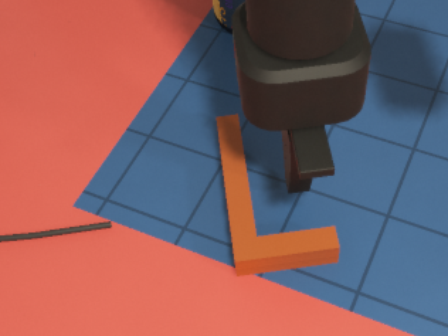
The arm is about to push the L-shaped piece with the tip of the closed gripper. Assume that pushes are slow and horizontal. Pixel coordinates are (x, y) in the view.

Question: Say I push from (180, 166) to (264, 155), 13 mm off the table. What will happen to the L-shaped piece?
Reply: It slides, and turns clockwise by about 30° (seen from above).
